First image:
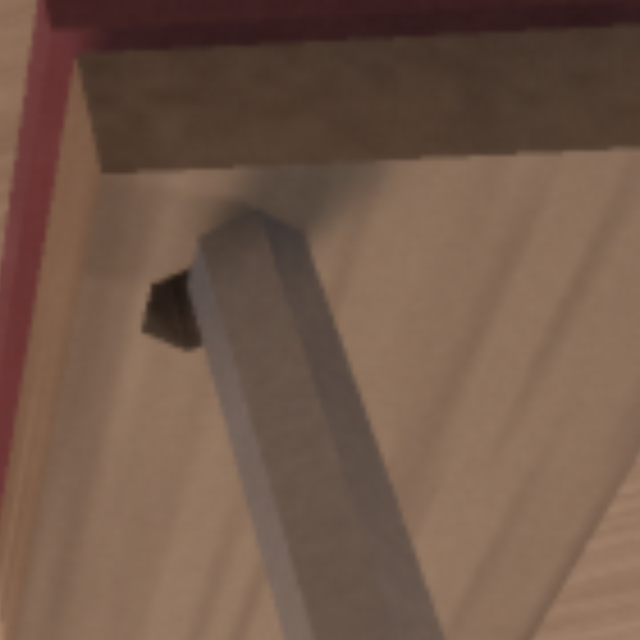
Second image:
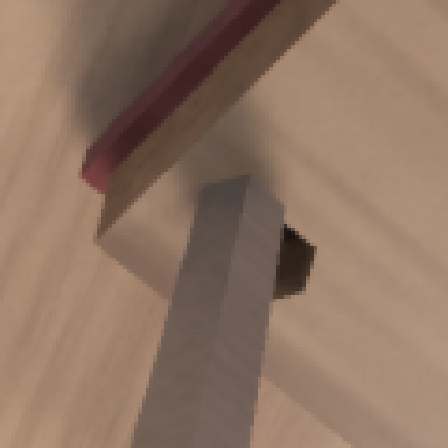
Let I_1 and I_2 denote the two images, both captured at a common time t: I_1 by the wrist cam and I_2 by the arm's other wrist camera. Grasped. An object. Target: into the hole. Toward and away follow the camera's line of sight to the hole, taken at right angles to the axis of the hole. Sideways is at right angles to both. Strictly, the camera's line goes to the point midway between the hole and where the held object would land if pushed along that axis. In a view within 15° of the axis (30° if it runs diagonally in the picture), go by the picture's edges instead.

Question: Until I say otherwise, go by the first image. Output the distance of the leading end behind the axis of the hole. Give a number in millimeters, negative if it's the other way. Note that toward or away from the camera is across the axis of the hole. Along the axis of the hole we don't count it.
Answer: -4
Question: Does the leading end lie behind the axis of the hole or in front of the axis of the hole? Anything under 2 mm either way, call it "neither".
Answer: in front
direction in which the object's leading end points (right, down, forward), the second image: [0.10, -0.40, 0.91]
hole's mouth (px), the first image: [199, 306]
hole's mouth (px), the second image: [266, 261]
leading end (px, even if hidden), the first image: [243, 255]
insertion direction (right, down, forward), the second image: [0.03, -0.44, 0.90]
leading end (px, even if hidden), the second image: [239, 215]
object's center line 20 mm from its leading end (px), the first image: [301, 442]
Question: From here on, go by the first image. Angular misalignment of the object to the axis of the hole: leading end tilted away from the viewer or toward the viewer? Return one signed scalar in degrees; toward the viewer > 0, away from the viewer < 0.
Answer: -5
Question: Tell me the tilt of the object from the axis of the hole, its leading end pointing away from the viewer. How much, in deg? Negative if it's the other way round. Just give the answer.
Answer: 5
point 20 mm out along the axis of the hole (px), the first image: [250, 508]
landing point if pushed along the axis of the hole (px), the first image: [242, 250]
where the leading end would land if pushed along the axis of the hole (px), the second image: [239, 212]
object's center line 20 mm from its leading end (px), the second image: [215, 328]
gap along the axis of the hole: 0 mm
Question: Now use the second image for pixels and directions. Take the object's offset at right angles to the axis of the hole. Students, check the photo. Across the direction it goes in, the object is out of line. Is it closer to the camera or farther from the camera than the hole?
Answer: Closer
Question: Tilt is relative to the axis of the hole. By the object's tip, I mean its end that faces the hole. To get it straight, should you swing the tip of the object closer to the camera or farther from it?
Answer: closer
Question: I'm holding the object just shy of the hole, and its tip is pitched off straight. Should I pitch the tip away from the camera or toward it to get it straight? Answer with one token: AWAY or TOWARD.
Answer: TOWARD
